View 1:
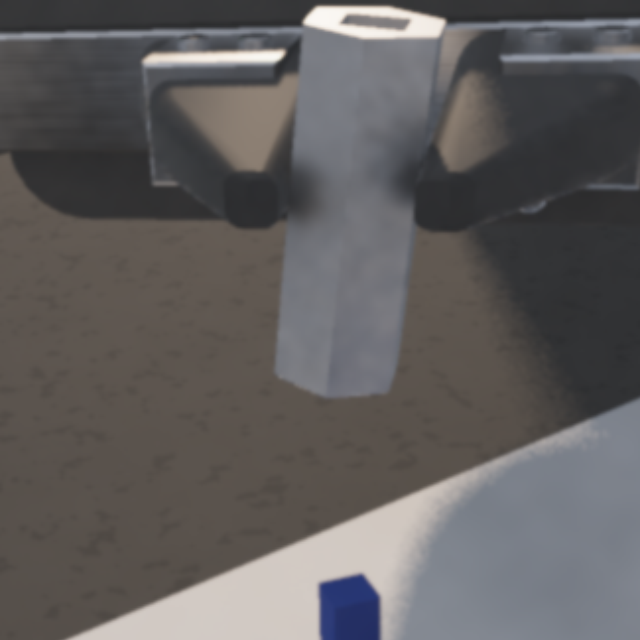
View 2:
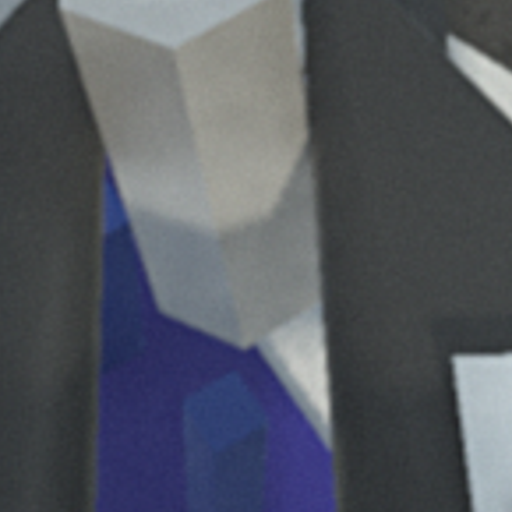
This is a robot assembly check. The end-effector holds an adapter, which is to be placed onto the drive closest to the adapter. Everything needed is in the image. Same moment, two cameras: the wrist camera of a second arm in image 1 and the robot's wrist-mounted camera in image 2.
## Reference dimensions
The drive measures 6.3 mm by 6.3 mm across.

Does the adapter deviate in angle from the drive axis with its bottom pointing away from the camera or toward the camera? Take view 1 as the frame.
away
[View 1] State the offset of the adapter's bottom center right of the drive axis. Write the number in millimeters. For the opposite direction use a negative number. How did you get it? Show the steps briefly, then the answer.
Bottom at x=336, y=371, drive at x=349, y=590
Gap along the axis ≈ 30.1 mm
Pushed straight on, it lands at x=339, y=588
Its miss has a component of 9.3 px left
Scale that way ≈ 7.87 px/mm
Offset = 9.3 / 7.87 = 1.2 mm
So: -1.2
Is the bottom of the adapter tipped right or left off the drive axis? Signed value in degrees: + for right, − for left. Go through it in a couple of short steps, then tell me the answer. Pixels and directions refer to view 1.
Bottom at x=336, y=371
30 mm back along its center line: x=366, y=105
If it were straight, that would be at x=332, y=103
The difference has a component of 33.7 px right
At about 9.78 px/mm, that's 33.7 / 9.78 = 3.4 mm
Its top leans asin(3.4 / 30) = 7° that way, so its bottom points left
So: -7
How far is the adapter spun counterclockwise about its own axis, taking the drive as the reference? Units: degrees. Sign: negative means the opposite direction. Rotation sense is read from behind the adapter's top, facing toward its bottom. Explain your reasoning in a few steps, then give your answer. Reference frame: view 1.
Across its bottom, its midline runs from x=280, y=362 to x=392, y=379
Matched to the drive, that would run from x=282, y=376 to x=388, y=366
So it's rolled about 31° clockwise
So: -31
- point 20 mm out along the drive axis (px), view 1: x=347, y=450
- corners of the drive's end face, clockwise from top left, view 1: x=317, y=582, x=362, y=572, x=382, y=597, x=334, y=608
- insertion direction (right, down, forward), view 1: [0.07, 0.85, 0.52]
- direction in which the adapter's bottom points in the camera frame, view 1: [-0.04, 0.83, 0.56]
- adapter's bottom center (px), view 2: x=241, y=263
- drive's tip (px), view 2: x=225, y=411
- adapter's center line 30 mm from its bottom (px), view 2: x=191, y=32
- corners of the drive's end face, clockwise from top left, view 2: x=180, y=401, x=235, y=369, x=270, y=421, x=214, y=454
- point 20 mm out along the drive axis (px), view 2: x=226, y=319
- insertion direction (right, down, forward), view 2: [0.00, 0.59, 0.81]
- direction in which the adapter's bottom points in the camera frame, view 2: [0.12, 0.59, 0.80]
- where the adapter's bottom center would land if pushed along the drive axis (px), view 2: x=237, y=412
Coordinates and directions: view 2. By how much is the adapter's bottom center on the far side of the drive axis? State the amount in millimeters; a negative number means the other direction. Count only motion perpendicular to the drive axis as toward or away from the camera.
-0.1
